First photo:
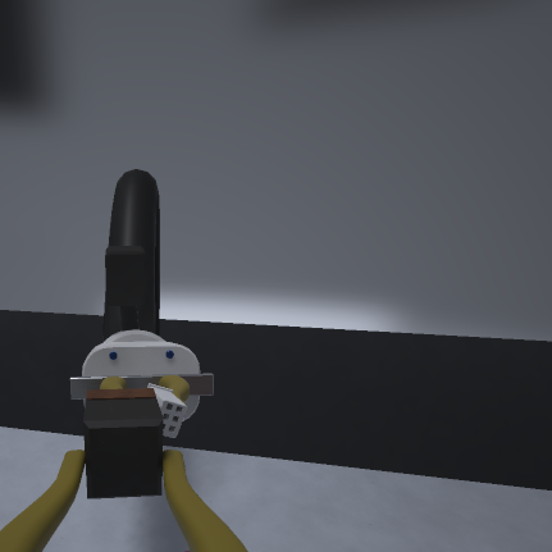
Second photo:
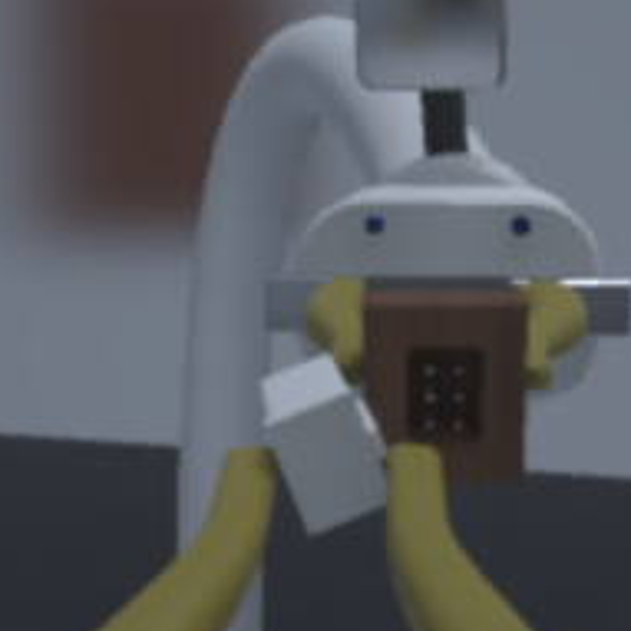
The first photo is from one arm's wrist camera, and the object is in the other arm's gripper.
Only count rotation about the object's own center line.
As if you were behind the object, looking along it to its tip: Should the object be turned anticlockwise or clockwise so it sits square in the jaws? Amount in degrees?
clockwise, 20 degrees
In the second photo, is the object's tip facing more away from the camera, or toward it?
away
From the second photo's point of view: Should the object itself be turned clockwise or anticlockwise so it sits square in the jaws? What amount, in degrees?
clockwise, 20 degrees
